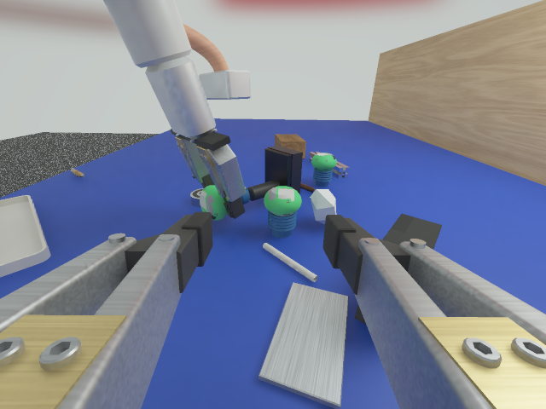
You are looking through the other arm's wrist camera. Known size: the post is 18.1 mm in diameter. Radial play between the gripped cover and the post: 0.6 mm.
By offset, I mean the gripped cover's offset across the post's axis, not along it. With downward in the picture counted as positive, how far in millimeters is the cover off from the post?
-2.3 mm
